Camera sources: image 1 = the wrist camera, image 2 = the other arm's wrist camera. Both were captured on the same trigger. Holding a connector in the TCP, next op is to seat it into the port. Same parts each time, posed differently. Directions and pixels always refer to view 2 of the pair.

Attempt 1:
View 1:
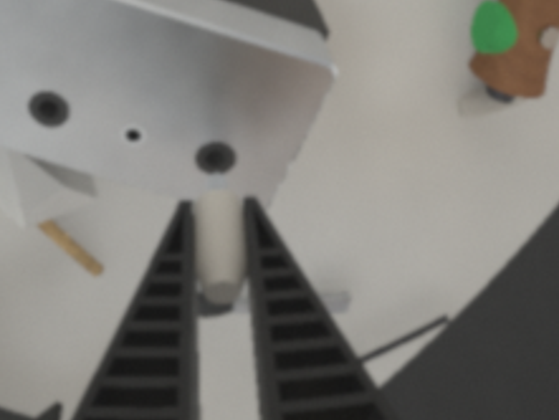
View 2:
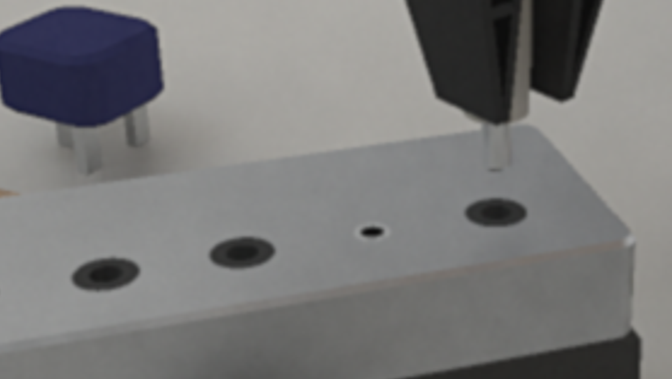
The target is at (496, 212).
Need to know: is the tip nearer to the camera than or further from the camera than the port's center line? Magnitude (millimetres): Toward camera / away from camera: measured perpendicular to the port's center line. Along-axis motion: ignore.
0 mm

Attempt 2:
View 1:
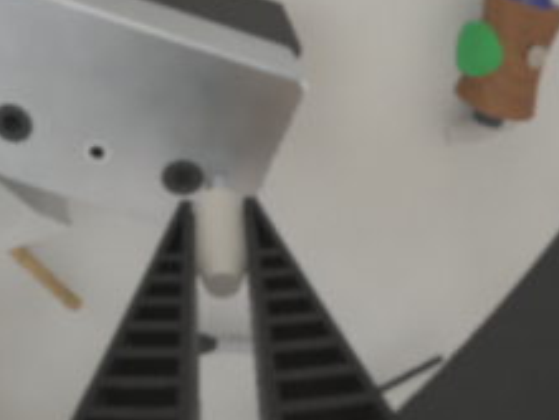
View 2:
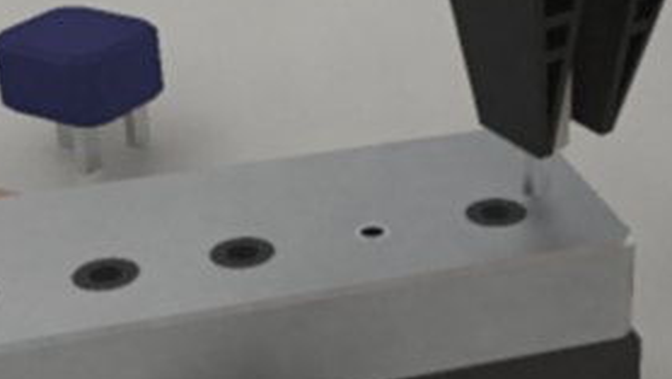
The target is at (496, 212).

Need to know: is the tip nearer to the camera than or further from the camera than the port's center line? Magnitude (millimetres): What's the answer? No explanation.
5 mm further

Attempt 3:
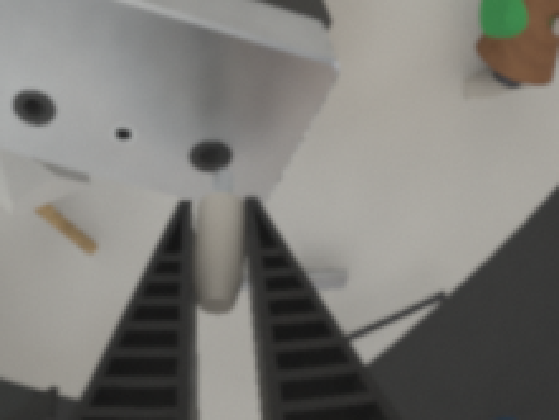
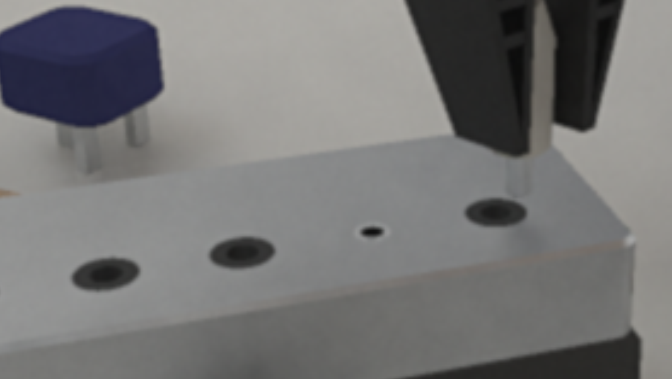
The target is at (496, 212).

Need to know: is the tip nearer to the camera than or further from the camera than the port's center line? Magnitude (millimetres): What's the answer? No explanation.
0 mm

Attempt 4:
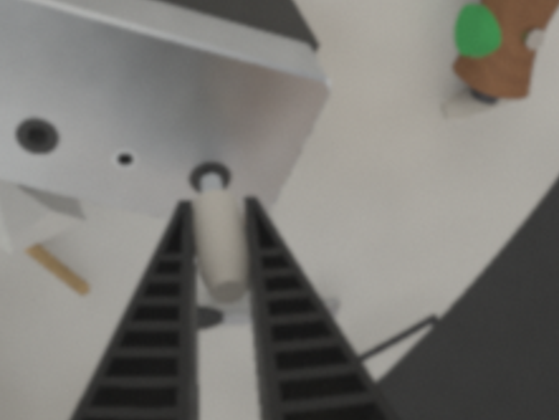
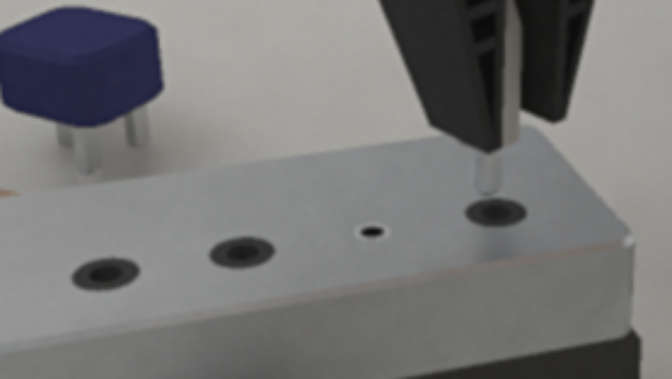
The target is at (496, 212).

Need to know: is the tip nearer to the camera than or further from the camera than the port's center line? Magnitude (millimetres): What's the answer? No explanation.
2 mm further

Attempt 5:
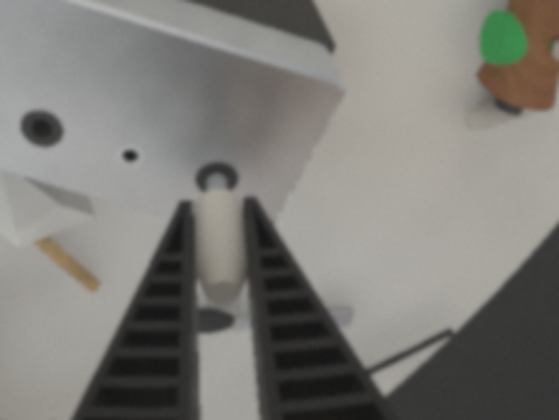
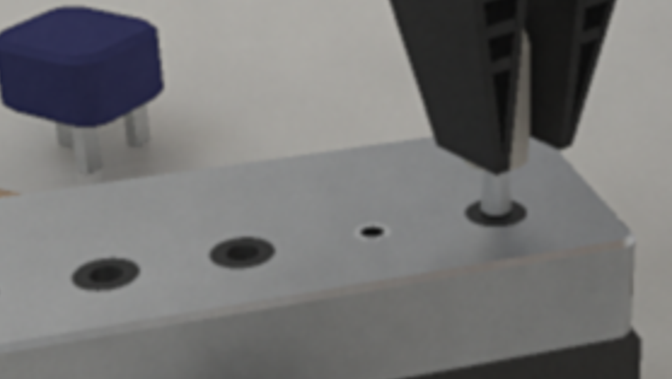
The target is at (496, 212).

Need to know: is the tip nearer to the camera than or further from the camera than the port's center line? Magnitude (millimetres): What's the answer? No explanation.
0 mm
